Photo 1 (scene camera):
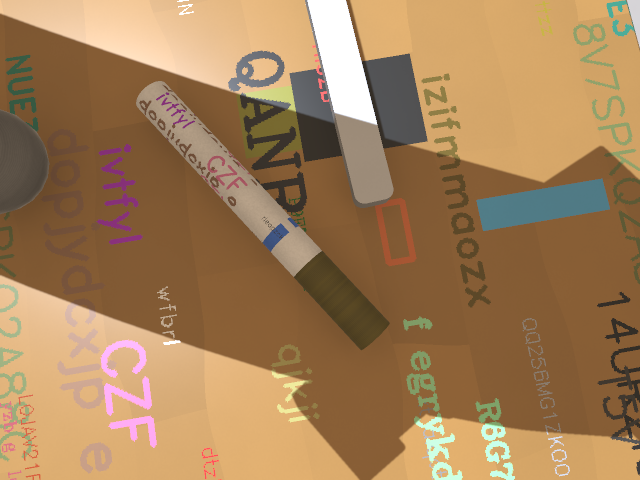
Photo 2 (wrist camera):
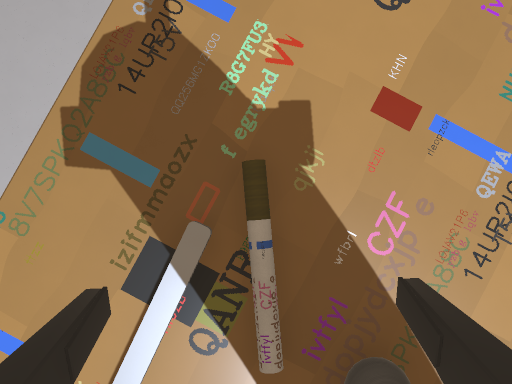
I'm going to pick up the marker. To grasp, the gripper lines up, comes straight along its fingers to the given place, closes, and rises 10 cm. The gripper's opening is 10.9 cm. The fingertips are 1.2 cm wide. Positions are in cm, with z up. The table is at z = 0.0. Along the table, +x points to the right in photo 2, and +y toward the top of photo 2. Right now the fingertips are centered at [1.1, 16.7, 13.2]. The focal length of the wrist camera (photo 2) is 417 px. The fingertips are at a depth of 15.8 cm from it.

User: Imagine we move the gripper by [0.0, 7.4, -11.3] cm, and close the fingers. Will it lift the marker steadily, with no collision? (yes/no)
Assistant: no

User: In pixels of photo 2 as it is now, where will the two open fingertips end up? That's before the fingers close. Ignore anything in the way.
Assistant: [169, 148] and [335, 143]

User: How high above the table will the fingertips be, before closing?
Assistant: 1.9 cm
